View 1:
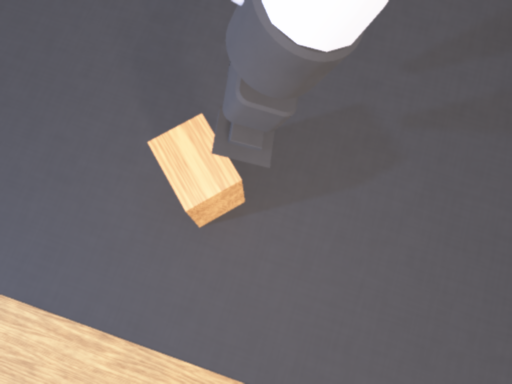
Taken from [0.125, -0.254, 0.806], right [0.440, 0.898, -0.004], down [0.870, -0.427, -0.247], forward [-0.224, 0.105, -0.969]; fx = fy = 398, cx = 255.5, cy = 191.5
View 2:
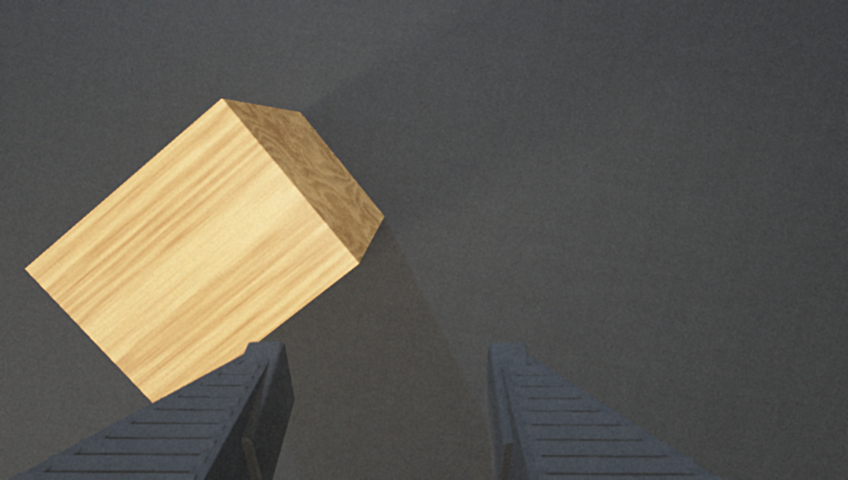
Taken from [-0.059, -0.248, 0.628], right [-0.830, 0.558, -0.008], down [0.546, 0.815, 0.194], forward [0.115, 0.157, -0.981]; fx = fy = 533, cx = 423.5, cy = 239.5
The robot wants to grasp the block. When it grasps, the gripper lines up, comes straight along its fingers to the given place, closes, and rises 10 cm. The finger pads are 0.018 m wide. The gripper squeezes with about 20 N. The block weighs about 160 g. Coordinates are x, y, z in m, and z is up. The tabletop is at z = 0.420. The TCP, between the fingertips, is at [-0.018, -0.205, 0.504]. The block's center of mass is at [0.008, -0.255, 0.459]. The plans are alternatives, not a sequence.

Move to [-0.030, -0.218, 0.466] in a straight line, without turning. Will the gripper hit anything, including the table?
Yes

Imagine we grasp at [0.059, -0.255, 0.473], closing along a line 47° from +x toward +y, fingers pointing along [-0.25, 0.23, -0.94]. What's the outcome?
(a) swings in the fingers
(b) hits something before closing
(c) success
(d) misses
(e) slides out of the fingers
b

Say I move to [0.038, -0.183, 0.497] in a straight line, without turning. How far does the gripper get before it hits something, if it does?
All the way

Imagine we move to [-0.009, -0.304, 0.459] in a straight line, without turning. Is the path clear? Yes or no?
No
